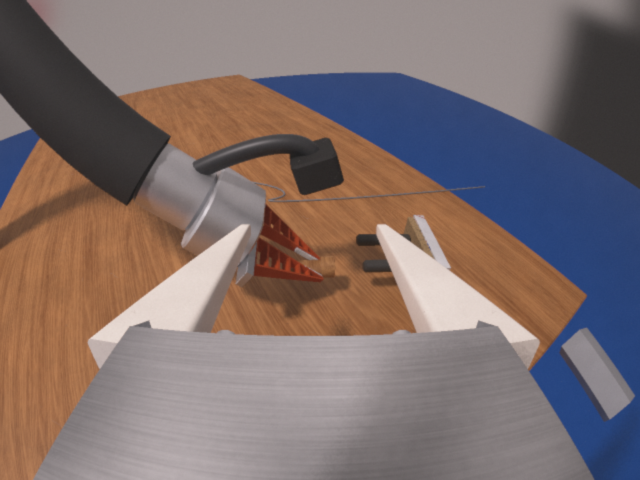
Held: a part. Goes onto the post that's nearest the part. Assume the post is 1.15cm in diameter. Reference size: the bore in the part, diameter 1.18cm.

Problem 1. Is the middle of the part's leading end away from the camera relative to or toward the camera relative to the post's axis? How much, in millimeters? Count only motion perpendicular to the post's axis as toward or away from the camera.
Unclear from this view: probably between 2.0 mm toward and 14.0 mm away. A closer look or another angle would help.
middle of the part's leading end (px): (333,266)
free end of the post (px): (363,266)
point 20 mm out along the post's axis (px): (341,266)
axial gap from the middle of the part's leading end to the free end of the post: 26.9 mm
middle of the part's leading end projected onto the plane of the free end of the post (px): (363,266)
